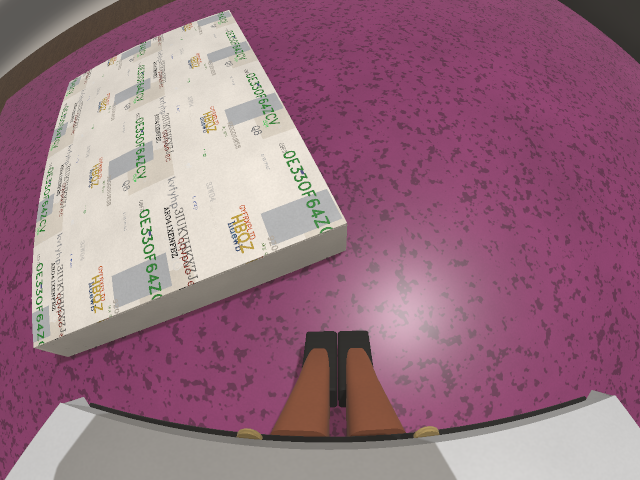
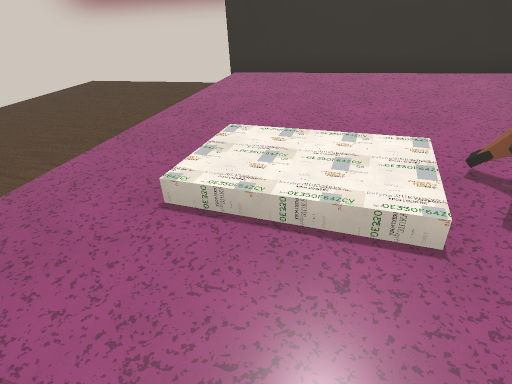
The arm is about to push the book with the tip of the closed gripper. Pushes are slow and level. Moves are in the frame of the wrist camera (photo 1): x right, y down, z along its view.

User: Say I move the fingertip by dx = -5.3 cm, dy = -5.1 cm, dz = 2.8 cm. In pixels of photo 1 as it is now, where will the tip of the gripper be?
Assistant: (211, 200)

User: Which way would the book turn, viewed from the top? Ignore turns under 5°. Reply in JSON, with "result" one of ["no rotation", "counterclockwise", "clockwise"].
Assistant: {"result": "no rotation"}
